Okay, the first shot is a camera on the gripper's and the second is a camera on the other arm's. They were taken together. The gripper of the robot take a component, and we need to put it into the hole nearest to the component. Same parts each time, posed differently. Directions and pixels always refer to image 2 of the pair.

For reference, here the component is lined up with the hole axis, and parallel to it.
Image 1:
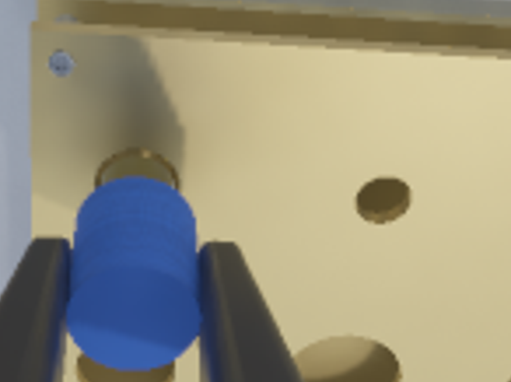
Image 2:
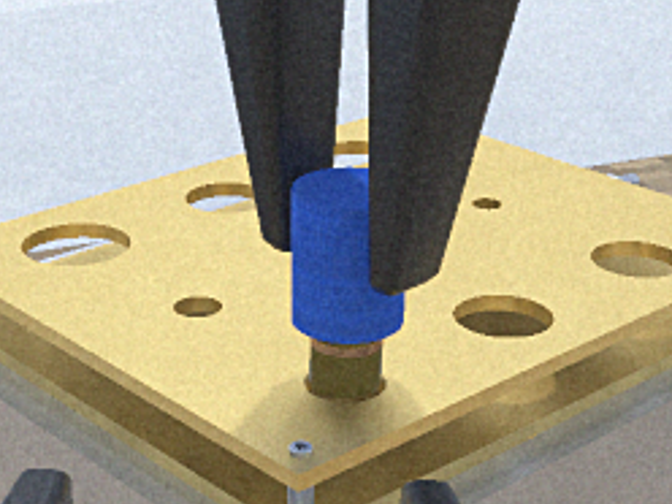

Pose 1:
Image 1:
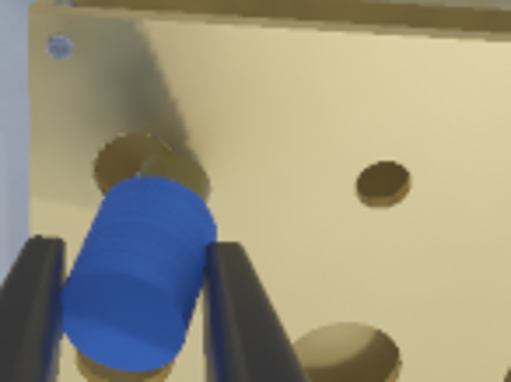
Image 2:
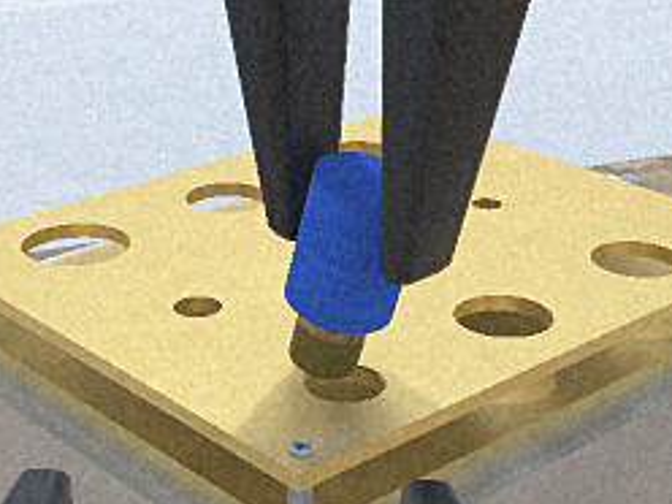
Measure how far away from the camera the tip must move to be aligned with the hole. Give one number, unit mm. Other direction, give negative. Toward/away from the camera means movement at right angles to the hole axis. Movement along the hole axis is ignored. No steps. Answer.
-5.5

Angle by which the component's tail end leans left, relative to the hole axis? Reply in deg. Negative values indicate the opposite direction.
-12.4

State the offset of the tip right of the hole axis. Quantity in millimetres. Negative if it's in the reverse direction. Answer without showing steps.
-4.6

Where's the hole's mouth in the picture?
[345, 382]

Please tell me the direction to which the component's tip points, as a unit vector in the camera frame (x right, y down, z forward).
[-0.21, 0.71, 0.67]

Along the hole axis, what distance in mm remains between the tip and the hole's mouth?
2.1 mm

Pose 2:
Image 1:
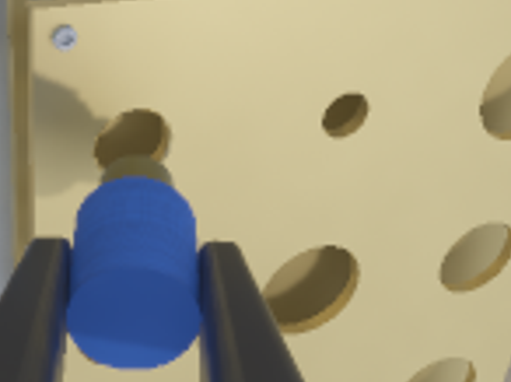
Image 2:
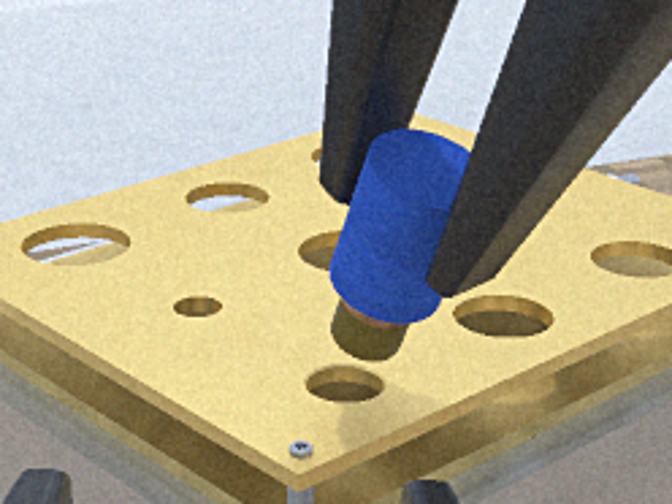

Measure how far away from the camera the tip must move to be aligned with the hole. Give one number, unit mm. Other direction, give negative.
0.7

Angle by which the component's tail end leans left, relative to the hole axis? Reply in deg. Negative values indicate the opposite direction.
-14.4

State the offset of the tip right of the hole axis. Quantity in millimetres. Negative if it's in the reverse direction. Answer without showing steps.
3.5

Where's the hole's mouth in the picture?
[345, 382]

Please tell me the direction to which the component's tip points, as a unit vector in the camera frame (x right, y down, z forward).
[-0.23, 0.59, 0.77]

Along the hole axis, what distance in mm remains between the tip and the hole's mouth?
10.3 mm

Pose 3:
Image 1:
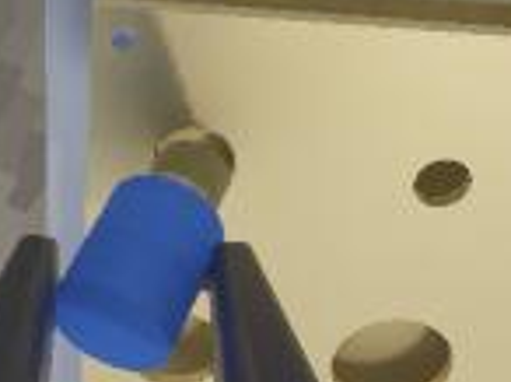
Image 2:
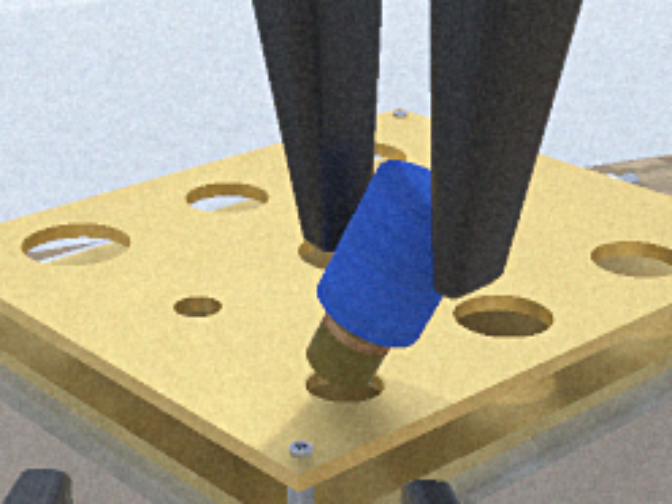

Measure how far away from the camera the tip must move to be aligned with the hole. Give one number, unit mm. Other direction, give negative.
1.4

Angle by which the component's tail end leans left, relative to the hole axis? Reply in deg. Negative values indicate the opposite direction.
-23.8

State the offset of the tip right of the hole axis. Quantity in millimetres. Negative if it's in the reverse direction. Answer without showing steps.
-1.5

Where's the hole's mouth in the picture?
[345, 382]

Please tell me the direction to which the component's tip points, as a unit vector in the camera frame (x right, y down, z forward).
[-0.40, 0.67, 0.62]

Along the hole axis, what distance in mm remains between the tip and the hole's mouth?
4.1 mm

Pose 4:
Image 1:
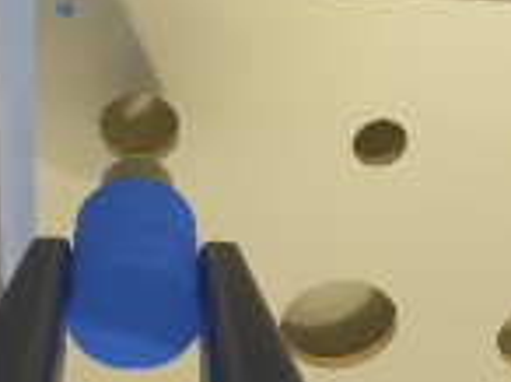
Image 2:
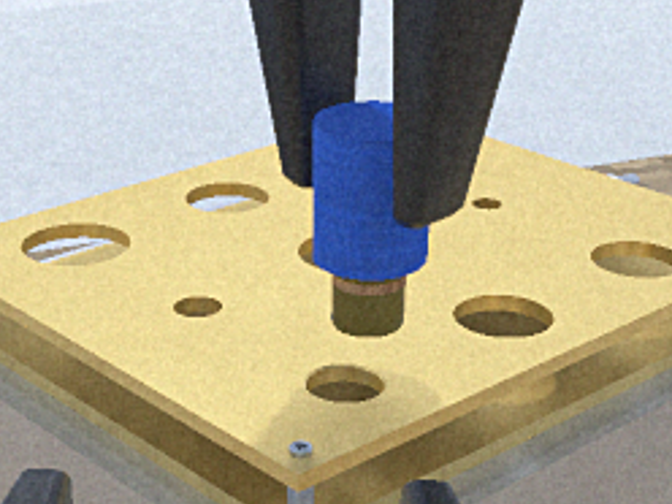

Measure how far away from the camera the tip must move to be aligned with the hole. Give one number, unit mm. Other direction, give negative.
-3.9

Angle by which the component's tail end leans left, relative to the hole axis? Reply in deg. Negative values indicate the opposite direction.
0.5

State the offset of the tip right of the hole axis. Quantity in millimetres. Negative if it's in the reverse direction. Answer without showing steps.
3.9

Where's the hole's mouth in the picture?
[345, 382]

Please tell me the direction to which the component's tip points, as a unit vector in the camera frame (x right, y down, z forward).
[0.01, 0.80, 0.60]

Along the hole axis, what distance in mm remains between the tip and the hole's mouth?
11.2 mm
